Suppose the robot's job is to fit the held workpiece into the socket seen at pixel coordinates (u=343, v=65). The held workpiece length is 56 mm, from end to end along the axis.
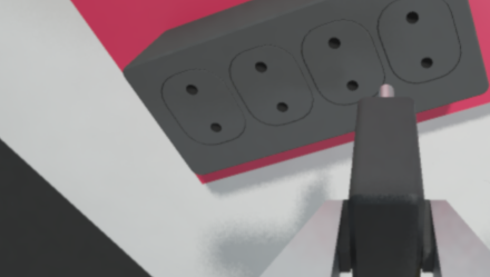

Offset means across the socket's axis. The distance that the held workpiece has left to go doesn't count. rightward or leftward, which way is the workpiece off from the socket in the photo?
rightward
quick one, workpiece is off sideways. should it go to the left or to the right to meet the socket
to the left
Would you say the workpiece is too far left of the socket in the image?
No
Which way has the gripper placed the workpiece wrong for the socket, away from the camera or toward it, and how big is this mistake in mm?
Toward the camera, 5 mm.
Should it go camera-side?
No.
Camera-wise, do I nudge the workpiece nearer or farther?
farther
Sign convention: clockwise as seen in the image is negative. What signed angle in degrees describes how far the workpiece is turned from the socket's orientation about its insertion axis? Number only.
-18.8
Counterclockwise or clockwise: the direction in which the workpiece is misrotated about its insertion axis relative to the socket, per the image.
clockwise
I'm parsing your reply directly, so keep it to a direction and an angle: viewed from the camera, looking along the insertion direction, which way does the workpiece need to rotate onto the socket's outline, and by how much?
counterclockwise 18.8°
